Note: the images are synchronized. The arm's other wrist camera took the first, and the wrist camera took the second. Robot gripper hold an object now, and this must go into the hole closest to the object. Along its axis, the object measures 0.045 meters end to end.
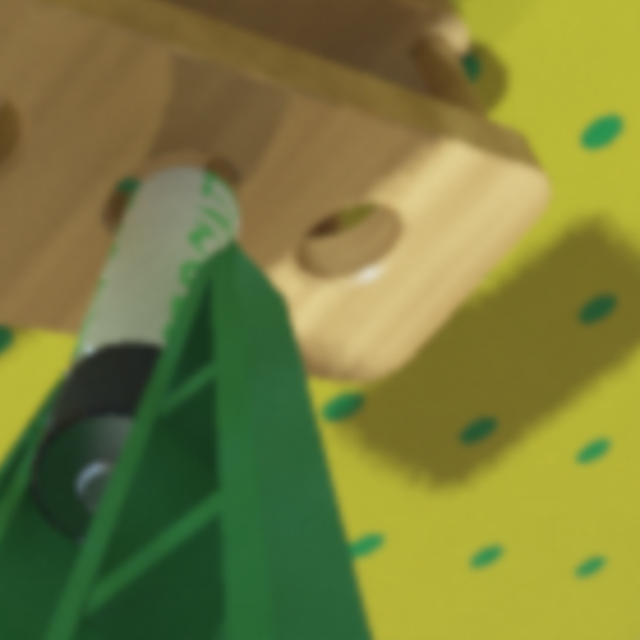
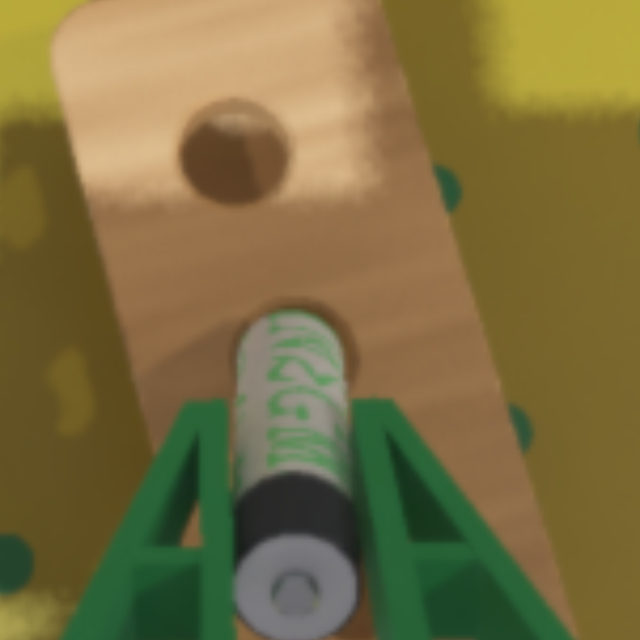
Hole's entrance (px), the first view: (173, 201)
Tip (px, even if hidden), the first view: (183, 217)
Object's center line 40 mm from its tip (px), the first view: (118, 447)
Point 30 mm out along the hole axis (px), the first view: (254, 464)
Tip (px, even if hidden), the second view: (289, 357)
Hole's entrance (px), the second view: (294, 359)
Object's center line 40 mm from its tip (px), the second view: (294, 562)
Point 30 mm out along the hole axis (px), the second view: (311, 311)
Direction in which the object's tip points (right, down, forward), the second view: [0.02, -0.32, 0.95]
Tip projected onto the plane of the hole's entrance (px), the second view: (288, 361)
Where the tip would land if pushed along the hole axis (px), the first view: (177, 197)
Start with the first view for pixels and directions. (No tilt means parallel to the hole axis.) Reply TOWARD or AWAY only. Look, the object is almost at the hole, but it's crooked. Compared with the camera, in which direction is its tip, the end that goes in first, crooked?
AWAY
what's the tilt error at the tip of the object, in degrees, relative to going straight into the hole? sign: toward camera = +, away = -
-30°
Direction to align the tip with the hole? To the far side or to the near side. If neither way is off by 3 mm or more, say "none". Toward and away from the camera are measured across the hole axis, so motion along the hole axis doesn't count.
none
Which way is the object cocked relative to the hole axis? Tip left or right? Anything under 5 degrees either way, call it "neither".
Right
